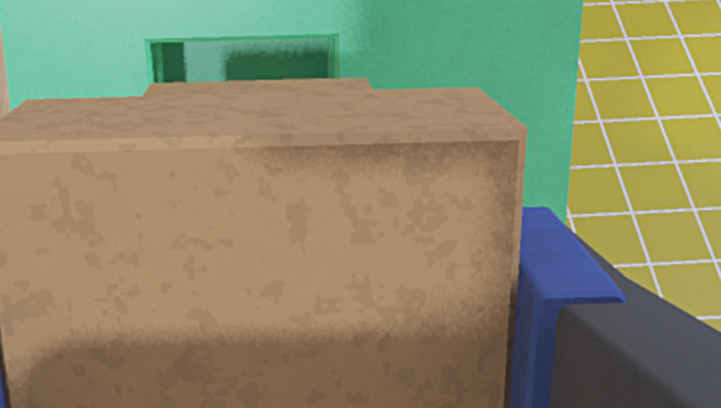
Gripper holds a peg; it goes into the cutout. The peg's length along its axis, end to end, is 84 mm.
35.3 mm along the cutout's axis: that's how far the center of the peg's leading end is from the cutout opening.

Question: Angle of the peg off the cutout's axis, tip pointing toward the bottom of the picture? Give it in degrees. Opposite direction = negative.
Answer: 0
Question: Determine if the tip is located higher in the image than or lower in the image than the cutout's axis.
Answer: lower
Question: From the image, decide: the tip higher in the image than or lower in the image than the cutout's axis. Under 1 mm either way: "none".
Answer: lower
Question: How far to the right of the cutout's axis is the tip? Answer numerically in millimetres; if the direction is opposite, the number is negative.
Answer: +3.8
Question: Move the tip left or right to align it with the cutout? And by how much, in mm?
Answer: left, 3.8 mm
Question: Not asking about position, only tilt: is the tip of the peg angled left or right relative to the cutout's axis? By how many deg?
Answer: 0°
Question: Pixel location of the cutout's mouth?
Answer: x=245, y=132
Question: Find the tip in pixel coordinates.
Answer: x=261, y=184
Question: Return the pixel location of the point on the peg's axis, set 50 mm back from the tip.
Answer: x=259, y=277
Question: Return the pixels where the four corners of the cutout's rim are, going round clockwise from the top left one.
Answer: x=149, y=43, x=335, y=38, x=335, y=216, x=161, y=220
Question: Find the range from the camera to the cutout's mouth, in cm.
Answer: 21.8 cm
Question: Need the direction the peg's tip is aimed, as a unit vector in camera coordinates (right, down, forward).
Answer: [-0.01, -0.33, 0.94]
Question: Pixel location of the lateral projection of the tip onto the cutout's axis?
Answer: x=241, y=171
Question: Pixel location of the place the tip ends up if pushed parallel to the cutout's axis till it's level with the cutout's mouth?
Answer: x=262, y=143
